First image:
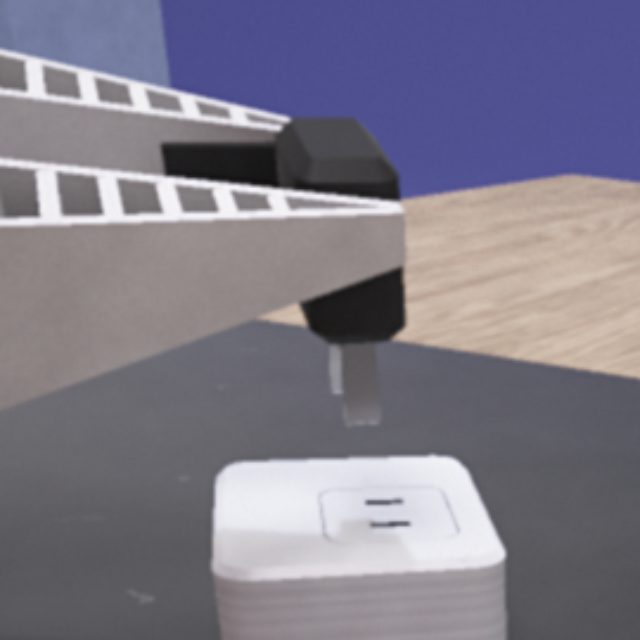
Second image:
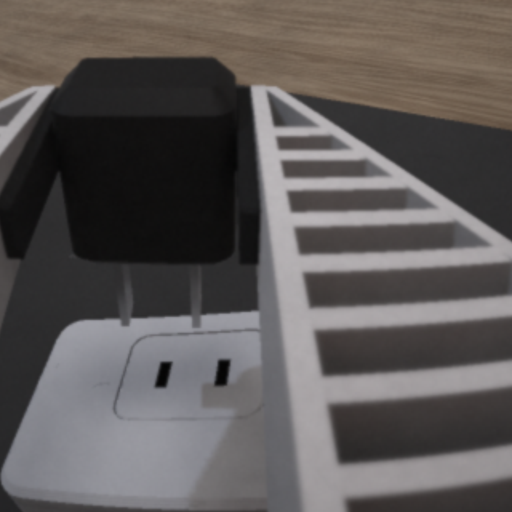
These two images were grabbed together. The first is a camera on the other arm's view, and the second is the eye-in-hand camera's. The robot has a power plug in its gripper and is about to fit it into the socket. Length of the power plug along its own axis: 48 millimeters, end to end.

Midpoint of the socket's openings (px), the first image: (387, 513)
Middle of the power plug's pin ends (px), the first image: (355, 406)
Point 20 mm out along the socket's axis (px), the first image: (381, 413)
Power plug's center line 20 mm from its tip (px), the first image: (347, 304)
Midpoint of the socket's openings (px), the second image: (192, 373)
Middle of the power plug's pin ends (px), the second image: (162, 316)
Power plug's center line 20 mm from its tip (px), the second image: (155, 230)
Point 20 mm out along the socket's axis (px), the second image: (168, 304)
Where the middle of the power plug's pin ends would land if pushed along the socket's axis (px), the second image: (189, 390)
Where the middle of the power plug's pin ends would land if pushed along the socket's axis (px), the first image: (363, 514)
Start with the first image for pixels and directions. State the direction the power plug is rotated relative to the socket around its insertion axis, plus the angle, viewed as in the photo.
counterclockwise, 6°
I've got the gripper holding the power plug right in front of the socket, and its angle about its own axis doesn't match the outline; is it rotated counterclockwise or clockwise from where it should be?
It's rotated 6° counterclockwise from where it should be.
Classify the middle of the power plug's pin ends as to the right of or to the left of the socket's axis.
Left
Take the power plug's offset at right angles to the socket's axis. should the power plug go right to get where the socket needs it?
yes
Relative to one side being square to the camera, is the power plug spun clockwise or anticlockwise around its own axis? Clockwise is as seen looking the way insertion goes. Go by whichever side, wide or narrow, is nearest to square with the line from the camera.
Anticlockwise
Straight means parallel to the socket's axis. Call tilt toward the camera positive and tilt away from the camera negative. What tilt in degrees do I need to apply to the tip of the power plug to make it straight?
+12°
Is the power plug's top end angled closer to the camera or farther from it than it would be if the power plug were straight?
It's angled closer to the camera.
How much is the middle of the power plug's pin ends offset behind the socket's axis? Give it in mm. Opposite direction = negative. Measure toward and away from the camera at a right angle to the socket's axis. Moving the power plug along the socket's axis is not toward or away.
-0.3
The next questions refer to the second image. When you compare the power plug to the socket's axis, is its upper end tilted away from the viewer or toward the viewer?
Toward
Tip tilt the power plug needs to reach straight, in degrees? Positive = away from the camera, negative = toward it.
-6°
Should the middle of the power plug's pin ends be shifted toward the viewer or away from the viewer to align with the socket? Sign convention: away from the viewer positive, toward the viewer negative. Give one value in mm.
4.2
